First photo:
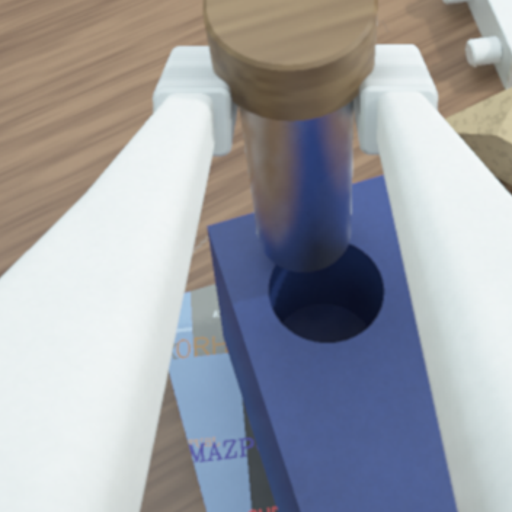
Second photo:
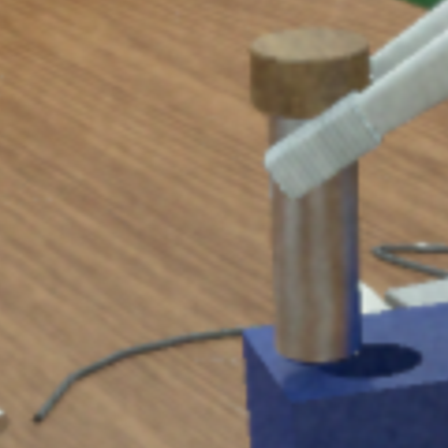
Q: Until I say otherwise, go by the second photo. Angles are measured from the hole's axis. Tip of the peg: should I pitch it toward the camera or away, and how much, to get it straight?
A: Toward, 2°

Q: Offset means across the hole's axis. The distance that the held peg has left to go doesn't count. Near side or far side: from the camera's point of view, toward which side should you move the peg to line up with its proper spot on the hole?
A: Far side

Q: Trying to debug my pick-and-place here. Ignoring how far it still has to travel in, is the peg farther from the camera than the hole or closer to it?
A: Closer

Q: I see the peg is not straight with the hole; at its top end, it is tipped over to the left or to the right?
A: It is tipped to the right.

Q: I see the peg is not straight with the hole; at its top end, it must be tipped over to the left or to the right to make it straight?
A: It must be tipped to the left.

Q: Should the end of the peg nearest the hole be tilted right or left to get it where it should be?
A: right

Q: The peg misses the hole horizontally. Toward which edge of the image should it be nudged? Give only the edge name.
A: right
